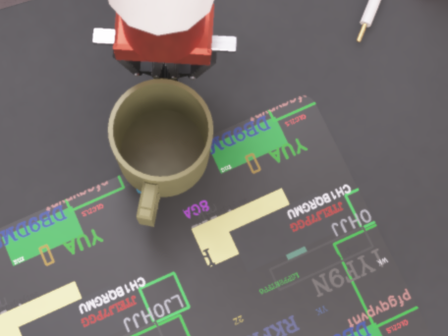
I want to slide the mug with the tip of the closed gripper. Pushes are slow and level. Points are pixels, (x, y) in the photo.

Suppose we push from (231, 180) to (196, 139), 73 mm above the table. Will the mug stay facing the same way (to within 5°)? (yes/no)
no
